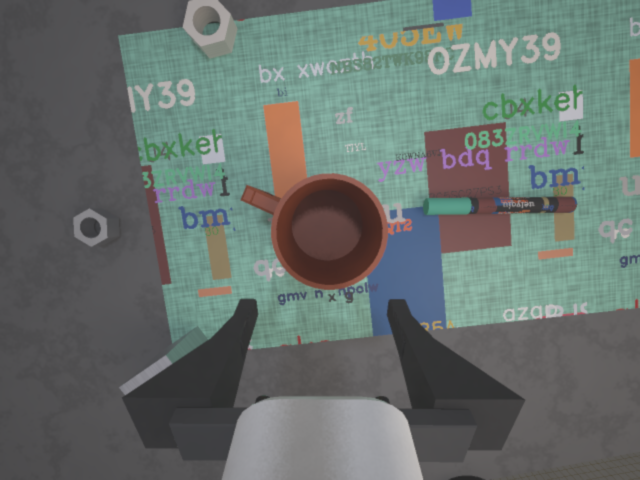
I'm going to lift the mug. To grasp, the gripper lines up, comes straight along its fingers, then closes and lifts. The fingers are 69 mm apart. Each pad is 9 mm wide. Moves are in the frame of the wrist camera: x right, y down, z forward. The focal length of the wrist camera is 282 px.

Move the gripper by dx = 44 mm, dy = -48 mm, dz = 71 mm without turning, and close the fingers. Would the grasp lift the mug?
Yes.

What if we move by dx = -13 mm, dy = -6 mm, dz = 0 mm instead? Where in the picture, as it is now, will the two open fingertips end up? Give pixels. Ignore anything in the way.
(233, 295) and (362, 295)

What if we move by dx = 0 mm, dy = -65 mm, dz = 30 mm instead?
(268, 193) and (375, 193)
